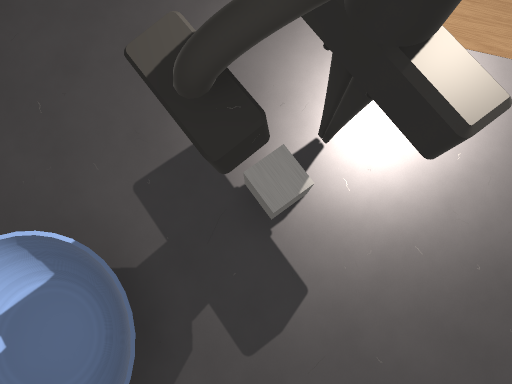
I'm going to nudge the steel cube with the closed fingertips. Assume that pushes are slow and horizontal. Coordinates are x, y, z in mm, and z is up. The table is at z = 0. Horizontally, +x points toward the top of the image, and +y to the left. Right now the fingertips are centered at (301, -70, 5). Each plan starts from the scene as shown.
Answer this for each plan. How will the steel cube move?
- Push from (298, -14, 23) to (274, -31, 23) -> It slides, and turns clockwise by about 15° (seen from above).
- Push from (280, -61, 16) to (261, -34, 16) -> It slides along with almost no turn.
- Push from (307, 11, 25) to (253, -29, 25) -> It slides, and turns counterclockwise by about 25° (seen from above).
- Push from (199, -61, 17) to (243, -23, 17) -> It slides, and turns clockwise by about 30° (seen from above).
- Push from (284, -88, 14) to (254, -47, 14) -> It slides, and turns clockwise by about 10° (seen from above).
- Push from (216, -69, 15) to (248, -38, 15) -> It slides along with almost no turn.
